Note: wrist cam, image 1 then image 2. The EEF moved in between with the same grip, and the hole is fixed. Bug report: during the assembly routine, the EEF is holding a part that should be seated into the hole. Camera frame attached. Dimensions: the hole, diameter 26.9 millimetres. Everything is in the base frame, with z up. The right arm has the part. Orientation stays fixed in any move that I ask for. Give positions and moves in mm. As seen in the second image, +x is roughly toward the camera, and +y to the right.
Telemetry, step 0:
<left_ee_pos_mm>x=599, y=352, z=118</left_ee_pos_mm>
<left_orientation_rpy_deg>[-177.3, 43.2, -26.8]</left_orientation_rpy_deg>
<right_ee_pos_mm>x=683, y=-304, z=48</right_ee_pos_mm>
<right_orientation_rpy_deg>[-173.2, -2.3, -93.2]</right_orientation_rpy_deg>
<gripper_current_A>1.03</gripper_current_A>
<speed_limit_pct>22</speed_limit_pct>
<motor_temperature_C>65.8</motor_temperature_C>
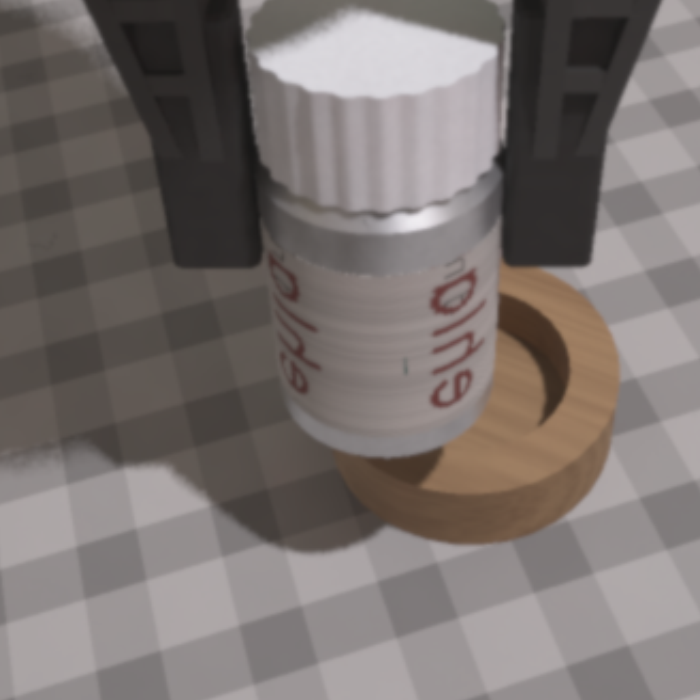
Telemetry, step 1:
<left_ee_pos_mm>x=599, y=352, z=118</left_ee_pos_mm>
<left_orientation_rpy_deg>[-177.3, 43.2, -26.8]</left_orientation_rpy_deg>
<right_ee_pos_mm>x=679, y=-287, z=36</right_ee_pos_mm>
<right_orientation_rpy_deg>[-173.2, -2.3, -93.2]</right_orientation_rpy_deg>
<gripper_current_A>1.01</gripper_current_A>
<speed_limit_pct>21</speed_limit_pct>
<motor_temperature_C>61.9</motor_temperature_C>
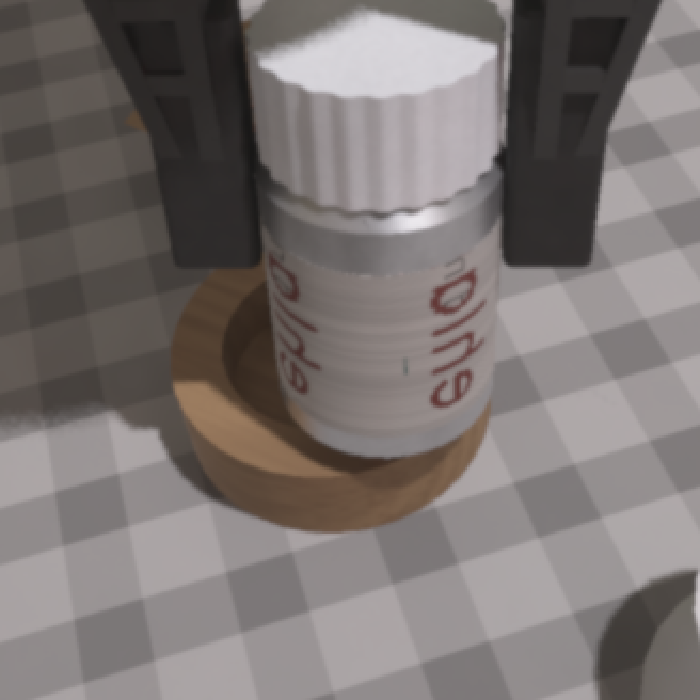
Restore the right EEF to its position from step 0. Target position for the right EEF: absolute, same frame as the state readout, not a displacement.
x=683, y=-304, z=48
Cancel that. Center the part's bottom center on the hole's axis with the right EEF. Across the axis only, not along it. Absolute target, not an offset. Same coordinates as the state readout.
x=670, y=-294, z=36
